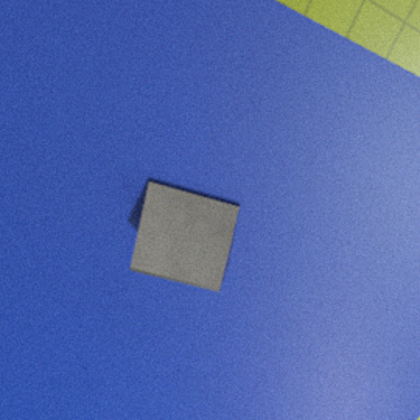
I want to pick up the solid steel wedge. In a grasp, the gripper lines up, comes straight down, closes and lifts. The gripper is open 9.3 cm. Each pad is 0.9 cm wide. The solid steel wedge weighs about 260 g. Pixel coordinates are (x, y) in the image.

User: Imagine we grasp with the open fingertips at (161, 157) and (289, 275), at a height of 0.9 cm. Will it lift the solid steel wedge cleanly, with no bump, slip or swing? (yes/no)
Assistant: no
